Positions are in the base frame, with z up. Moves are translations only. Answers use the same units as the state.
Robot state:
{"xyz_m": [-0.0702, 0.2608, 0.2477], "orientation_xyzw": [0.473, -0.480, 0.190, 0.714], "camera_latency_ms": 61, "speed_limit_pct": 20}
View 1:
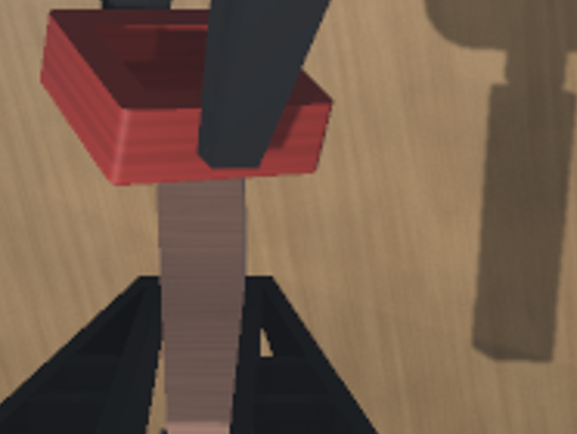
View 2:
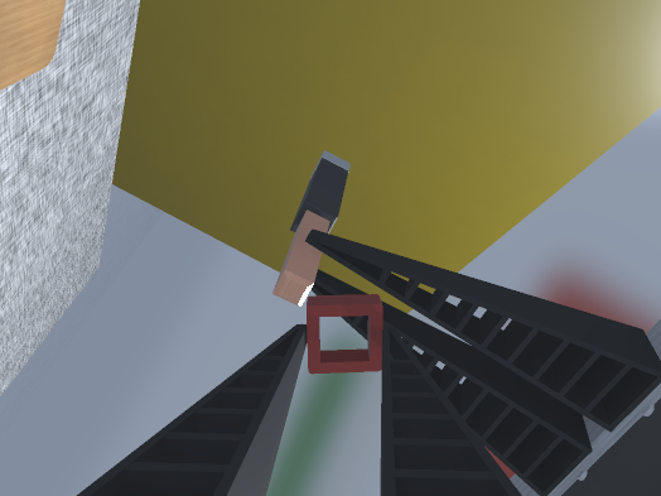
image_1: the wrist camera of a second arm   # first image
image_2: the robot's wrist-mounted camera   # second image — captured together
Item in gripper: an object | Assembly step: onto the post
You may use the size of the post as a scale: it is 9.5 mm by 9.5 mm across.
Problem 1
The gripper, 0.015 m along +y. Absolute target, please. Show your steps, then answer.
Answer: Now at [-0.0702, 0.2608, 0.2477]
Move by [0.0000, 0.0150, 0.0000]
x: -0.0702 + 0.0000 = -0.0702
y: 0.2608 + 0.0150 = 0.2758
z: 0.2477 + 0.0000 = 0.2477
So: [-0.0702, 0.2758, 0.2477]
